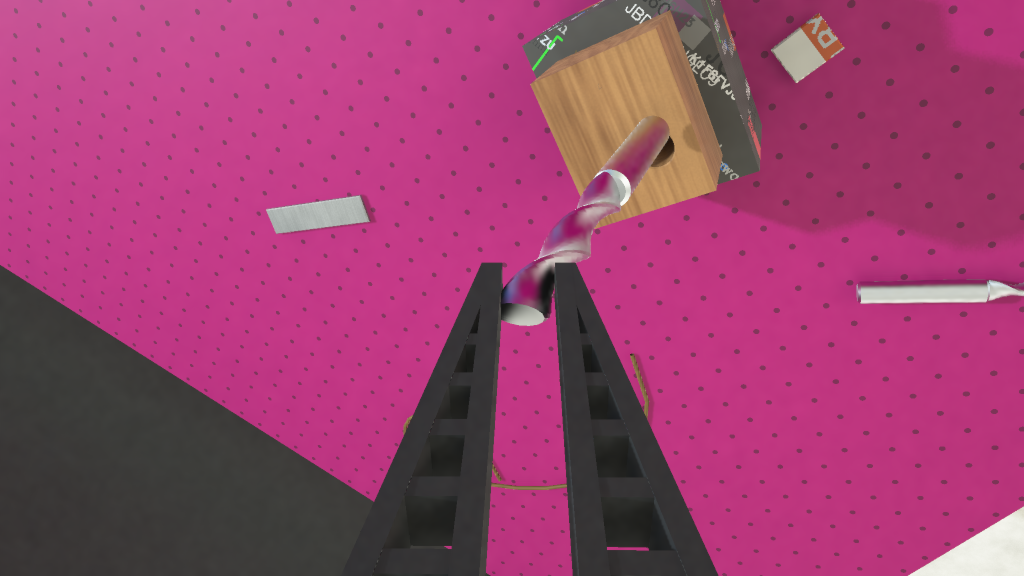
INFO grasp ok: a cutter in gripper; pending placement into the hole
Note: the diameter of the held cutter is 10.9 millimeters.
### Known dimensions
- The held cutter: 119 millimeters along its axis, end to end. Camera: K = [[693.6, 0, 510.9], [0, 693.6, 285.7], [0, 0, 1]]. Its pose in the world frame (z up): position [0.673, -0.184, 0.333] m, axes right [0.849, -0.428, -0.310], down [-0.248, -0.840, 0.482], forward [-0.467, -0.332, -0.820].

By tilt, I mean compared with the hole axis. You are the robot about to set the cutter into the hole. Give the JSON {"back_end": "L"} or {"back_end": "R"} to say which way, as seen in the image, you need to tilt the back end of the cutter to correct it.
{"back_end": "R"}
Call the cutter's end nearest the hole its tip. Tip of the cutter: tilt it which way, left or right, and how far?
4° to the left
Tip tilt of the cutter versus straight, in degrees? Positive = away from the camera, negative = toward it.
-2°
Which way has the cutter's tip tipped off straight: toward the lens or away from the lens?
Toward the lens, by 2°.
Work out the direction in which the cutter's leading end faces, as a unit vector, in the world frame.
[0.07, -0.03, -1.00]
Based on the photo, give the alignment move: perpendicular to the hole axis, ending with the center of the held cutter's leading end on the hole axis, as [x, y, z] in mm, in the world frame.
[-4.0, -8.1, 0.0]
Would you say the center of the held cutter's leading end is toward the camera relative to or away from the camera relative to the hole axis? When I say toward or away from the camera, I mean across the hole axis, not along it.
toward
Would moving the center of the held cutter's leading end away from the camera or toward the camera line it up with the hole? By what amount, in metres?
away, 0.0085 m
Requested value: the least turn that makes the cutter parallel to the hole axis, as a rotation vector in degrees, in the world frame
[2, 4, 0]
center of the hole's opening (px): (654, 149)
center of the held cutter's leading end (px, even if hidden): (653, 131)
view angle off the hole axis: 20 degrees
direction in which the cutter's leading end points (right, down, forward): [0.38, -0.47, 0.79]
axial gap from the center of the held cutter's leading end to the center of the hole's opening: 0.0085 m
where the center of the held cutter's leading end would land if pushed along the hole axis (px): (657, 123)
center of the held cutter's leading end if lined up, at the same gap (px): (651, 157)
